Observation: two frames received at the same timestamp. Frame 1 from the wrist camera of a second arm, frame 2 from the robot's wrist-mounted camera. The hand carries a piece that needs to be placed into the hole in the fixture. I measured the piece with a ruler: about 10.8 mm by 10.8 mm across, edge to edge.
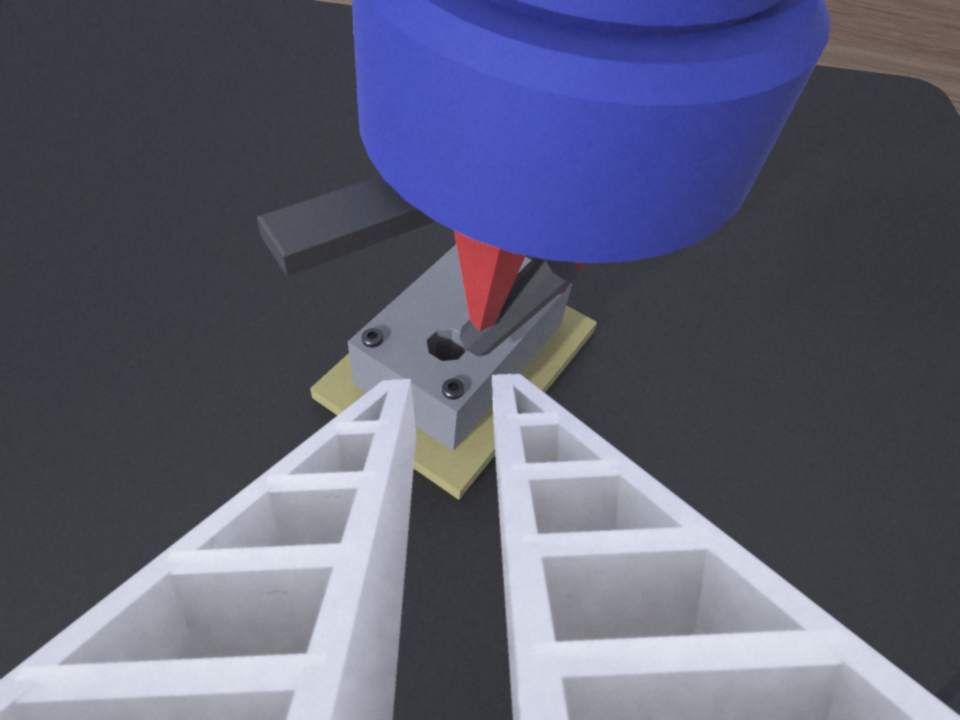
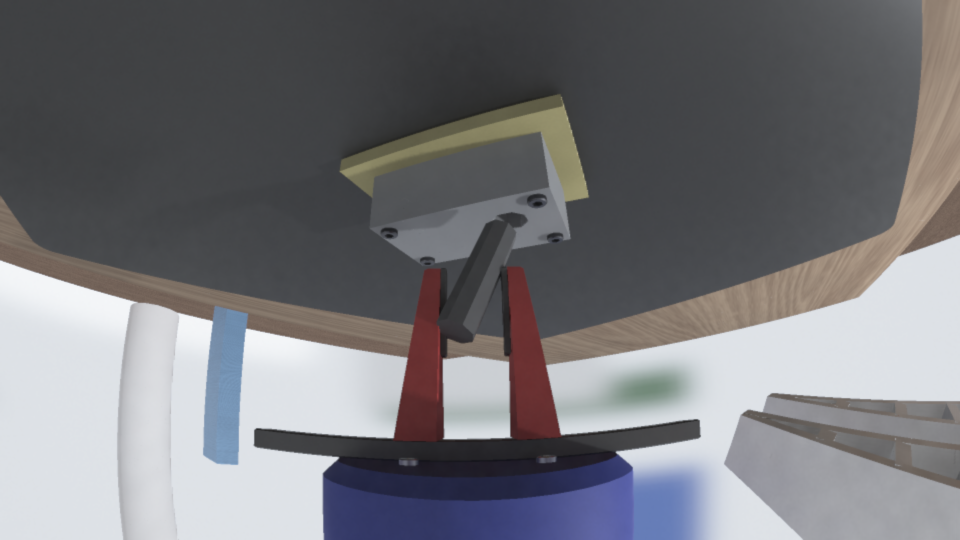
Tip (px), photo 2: [500, 232]

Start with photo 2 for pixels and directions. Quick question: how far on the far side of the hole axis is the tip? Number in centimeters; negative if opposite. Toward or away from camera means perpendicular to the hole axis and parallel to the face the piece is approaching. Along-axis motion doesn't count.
-0.89

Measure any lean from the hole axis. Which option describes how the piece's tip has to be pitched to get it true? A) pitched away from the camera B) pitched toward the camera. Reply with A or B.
B

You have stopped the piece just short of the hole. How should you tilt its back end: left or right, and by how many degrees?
Right, 20°

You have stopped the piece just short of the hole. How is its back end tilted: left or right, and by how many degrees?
Left, 20°
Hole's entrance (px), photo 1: [447, 344]
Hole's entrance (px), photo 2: [509, 221]
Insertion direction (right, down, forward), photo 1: [-0.08, 0.60, 0.79]
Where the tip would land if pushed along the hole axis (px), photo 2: [499, 210]

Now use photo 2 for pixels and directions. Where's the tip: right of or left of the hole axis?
Left

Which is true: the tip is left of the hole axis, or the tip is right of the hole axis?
Left
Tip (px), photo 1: [475, 340]
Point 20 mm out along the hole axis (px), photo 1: [450, 302]
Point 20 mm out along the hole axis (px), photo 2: [513, 272]
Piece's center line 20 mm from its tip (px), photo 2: [480, 275]
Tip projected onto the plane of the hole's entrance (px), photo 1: [473, 357]
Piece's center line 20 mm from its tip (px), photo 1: [513, 305]
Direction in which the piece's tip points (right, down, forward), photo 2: [0.36, -0.72, 0.59]
